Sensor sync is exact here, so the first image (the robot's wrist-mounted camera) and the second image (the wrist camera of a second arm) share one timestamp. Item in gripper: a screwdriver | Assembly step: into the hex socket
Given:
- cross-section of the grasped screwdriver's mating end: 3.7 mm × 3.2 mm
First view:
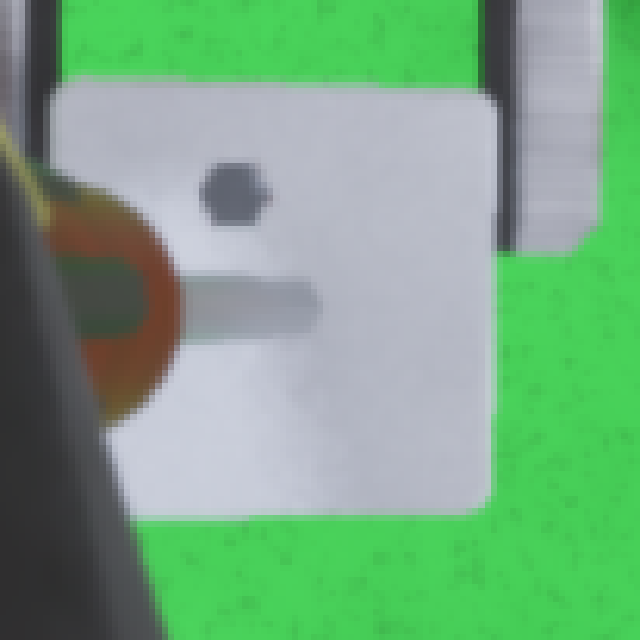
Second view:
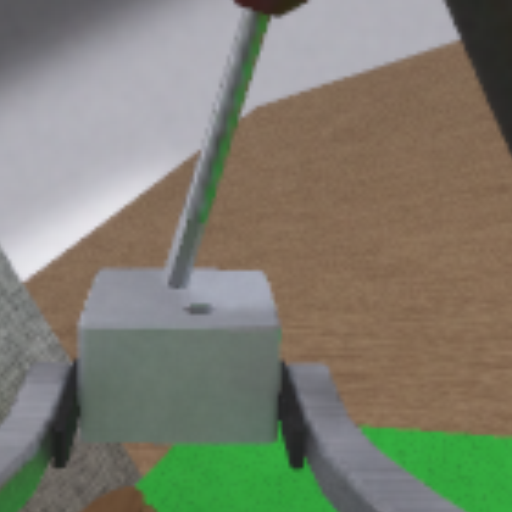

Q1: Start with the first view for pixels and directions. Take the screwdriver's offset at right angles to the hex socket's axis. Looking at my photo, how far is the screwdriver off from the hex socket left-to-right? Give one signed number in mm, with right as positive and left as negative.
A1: +3.3 mm
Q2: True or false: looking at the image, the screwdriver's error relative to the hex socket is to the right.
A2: True
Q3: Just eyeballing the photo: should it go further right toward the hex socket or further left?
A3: It should go further left.
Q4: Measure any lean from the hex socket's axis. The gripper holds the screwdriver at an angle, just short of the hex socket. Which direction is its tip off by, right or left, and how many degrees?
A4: Right, 15.7 degrees
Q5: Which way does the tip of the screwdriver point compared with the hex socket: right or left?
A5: Right
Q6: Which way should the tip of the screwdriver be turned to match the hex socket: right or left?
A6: Left
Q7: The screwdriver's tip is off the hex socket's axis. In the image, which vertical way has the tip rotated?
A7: Down
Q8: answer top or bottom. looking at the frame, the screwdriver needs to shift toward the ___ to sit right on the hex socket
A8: top
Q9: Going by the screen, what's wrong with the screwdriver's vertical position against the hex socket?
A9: It's low
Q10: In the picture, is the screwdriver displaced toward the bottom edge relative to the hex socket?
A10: Yes
